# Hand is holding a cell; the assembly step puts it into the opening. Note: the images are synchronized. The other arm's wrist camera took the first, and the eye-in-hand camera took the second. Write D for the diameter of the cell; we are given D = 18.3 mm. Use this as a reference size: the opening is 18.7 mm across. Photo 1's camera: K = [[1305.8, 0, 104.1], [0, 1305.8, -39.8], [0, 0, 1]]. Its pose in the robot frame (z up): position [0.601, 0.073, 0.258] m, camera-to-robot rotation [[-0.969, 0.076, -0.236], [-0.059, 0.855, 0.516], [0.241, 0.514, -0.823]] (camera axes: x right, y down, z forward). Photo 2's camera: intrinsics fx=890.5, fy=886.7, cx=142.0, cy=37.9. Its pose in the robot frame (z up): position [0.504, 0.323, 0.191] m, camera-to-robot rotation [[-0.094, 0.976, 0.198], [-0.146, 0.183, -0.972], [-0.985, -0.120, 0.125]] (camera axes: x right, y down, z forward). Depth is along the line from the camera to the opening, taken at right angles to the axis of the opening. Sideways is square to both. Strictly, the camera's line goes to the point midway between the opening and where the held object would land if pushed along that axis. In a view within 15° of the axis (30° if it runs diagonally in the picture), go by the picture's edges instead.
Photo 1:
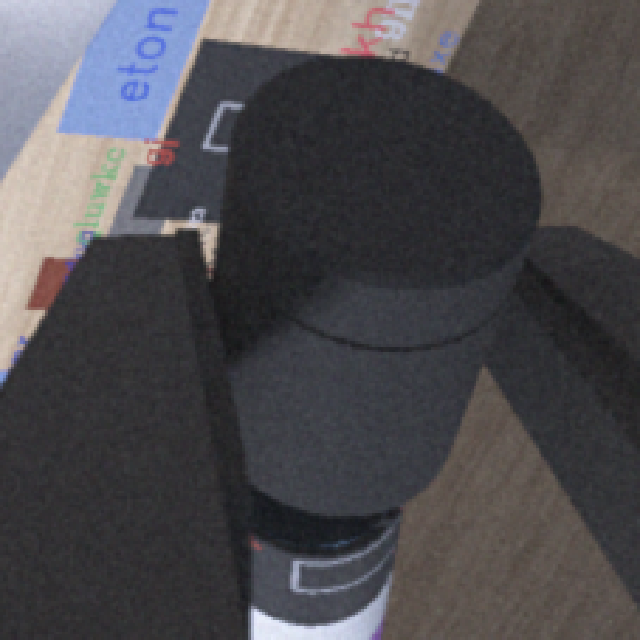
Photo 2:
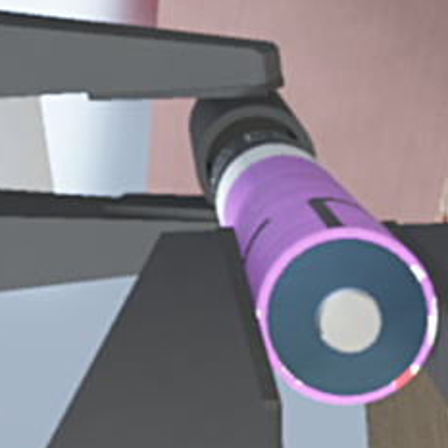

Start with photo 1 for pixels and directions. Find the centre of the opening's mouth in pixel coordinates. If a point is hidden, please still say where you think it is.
[325, 392]
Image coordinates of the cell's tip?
[308, 458]
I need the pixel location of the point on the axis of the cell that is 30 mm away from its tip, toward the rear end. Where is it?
[296, 602]
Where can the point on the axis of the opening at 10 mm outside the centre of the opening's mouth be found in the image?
[310, 453]
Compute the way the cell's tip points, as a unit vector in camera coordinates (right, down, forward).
[-0.06, -0.76, -0.64]
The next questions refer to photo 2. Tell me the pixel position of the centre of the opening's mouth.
[256, 164]
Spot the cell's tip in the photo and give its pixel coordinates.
[263, 182]
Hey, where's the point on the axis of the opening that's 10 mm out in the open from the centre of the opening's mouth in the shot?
[262, 180]
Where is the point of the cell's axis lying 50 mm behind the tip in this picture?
[318, 271]
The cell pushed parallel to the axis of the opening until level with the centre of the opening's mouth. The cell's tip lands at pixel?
[256, 164]
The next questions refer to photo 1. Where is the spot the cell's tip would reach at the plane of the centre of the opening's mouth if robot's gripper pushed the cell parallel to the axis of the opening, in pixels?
[325, 392]
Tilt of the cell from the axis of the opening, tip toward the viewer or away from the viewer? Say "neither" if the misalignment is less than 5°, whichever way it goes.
neither
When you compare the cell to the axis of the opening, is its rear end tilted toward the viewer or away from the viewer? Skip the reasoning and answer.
away
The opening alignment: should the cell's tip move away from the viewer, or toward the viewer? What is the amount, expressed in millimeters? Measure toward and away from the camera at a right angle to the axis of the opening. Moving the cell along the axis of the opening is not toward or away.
0 mm
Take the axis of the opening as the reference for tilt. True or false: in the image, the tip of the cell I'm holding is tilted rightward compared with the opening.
False
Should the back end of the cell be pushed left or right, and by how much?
Left, 5°
